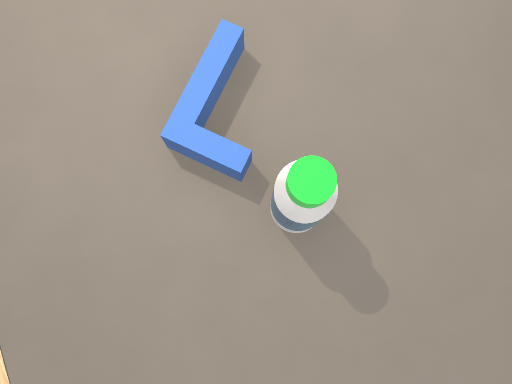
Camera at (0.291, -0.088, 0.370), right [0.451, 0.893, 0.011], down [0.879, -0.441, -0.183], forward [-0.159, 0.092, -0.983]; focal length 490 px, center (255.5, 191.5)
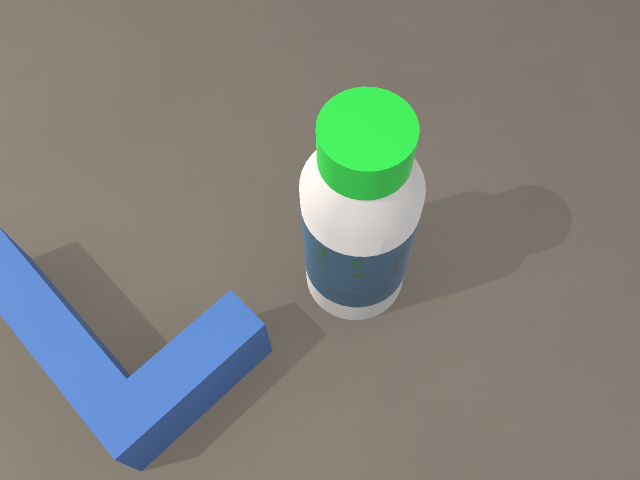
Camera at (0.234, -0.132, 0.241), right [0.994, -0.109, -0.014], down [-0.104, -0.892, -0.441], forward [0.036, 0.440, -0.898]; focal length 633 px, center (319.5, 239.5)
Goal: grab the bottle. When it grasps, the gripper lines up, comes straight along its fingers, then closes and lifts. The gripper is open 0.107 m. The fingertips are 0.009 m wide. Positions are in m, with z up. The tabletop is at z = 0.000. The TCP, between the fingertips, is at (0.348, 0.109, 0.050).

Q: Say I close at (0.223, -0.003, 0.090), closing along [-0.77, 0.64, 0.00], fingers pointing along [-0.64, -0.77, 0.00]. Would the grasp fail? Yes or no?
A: Yes
